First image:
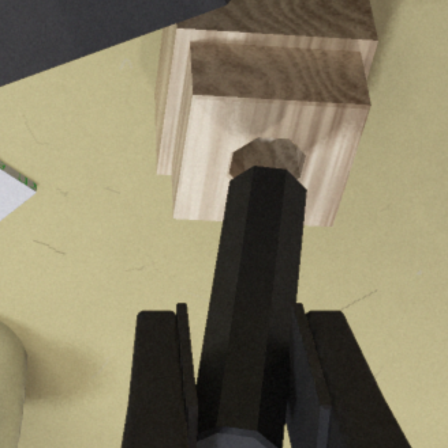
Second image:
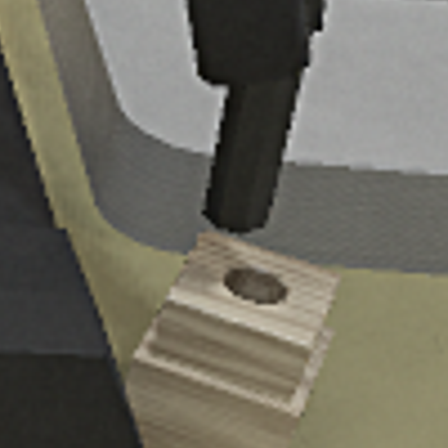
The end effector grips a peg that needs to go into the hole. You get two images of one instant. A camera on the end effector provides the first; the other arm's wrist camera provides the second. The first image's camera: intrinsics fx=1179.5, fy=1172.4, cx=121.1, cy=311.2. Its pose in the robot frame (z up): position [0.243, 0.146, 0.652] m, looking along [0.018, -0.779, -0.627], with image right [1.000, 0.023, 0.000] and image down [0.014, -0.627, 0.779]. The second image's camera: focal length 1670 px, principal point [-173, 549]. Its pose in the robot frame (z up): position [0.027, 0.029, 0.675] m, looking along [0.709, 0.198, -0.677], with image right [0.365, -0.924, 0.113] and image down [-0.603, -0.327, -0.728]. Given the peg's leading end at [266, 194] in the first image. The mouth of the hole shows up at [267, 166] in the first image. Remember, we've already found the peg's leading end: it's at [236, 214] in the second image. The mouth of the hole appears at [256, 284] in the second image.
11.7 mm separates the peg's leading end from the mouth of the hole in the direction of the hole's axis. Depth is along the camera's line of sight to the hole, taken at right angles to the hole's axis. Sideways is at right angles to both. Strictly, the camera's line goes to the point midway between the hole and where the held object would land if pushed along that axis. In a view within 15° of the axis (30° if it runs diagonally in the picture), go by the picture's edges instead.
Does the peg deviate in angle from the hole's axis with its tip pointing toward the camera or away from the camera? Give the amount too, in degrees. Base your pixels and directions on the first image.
away, 6°
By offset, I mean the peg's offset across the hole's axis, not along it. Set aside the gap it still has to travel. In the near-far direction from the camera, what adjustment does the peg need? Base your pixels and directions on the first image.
Move it farther from the camera.
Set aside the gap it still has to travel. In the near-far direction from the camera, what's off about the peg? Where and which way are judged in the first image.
It's too near the camera.
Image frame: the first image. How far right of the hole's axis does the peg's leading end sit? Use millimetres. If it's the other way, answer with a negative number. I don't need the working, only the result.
-0.4
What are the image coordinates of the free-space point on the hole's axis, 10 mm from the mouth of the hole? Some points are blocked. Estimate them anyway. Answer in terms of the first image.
[273, 219]
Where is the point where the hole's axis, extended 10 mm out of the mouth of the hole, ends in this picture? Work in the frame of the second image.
[274, 230]
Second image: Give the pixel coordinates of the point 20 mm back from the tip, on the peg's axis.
[259, 106]
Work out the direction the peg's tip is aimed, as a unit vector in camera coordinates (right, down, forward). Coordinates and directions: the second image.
[0.02, 0.64, 0.77]
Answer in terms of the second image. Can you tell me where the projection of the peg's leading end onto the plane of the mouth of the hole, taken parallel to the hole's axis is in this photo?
[215, 278]
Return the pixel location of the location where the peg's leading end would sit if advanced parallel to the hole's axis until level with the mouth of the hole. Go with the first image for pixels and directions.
[260, 132]
